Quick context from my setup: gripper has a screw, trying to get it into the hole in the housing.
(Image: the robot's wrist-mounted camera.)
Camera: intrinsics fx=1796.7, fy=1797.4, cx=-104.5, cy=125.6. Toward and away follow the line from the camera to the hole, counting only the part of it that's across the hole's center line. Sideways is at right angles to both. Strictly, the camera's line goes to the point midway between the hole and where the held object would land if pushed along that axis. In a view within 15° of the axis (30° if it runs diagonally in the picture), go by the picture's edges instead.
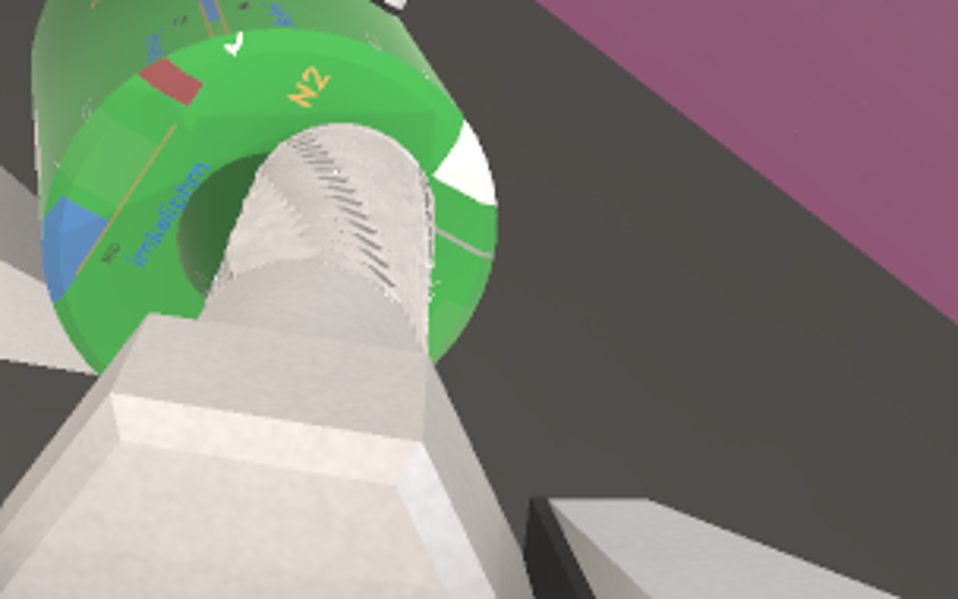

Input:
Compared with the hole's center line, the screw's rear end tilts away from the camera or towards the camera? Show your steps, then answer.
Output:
Tip at (342, 206)
50 mm back along its center line: (302, 376)
If it were straight, that would be at (450, 455)
The difference has a component of 108.7 px towards the camera
At about 10.3 px/mm, that's 108.7 / 10.3 = 10.6 mm
Its rear end leans asin(10.6 / 50) = 12° that way, so its tip points away from the camera
=> Towards
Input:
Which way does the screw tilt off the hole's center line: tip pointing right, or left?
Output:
Right
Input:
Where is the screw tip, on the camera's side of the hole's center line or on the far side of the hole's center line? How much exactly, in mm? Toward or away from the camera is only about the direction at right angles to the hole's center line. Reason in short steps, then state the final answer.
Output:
Tip at (342, 206), hole at (269, 237)
Gap along the axis ≈ 3.8 mm
Pushed straight in, it lands at (335, 192)
Its miss has a component of 20.3 px towards the camera
Scale that way ≈ 8.04 px/mm
Offset = 20.3 / 8.04 = 2.5 mm
=> Camera's side, 2.5 mm
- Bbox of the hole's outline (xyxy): [177, 153, 363, 318]
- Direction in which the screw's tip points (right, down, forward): [0.30, -0.24, 0.92]
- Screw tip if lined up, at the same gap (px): (274, 252)
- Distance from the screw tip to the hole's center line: 8.9 mm
